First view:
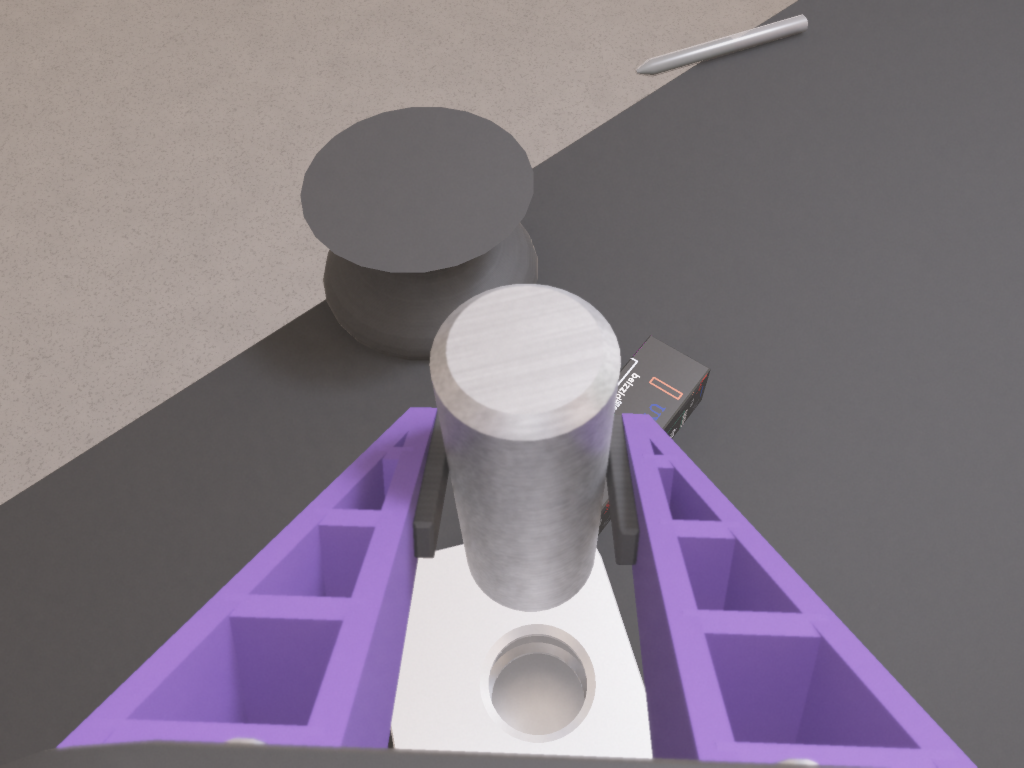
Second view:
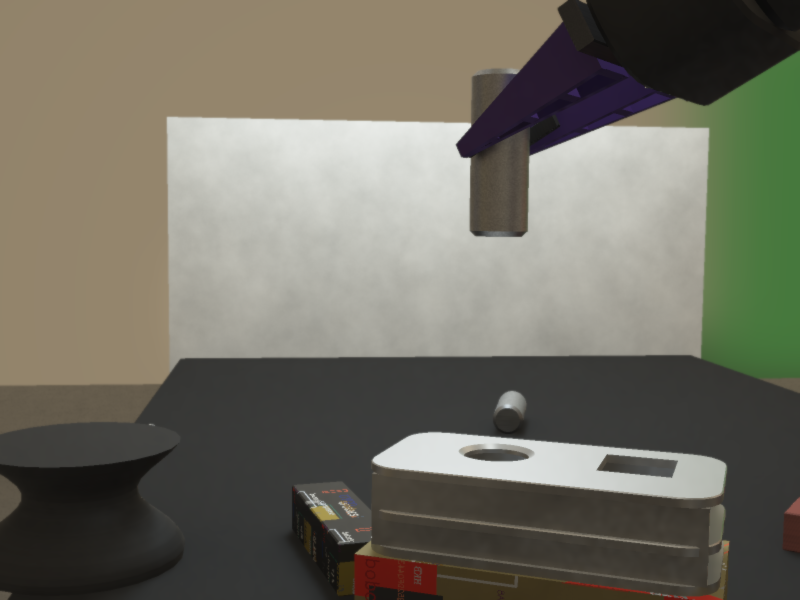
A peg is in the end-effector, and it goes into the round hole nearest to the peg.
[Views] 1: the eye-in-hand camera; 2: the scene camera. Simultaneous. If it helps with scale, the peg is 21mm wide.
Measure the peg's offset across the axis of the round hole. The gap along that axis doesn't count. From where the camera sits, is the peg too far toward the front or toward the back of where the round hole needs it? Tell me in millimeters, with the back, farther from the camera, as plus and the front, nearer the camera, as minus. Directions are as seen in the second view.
-0.8 mm
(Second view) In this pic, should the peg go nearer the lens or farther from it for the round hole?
Farther
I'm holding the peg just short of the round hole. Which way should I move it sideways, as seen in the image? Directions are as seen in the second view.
Right.
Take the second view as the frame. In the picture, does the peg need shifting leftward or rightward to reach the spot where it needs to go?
It needs shifting rightward.
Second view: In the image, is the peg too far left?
Yes
